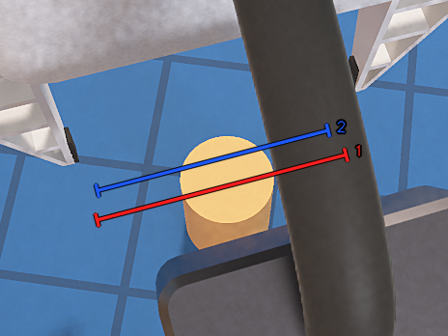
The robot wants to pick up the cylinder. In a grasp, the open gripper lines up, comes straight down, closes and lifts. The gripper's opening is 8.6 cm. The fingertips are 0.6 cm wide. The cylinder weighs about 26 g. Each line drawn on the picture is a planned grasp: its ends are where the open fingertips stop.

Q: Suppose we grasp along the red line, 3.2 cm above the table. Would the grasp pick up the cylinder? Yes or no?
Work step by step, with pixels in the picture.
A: Open fingertips: [97, 220] and [345, 154]
Way in: clear.
The fingers overlap it by 0.8 cm from their tips.
Width at the pads: 2.9 cm
Once gripped, the pads press on it head-on.
Weight: about 26 g
Center of mass: [227, 200], 0.1 cm horizontally from the middle of where it's gripped
The pads can hold that.
Answer: Yes
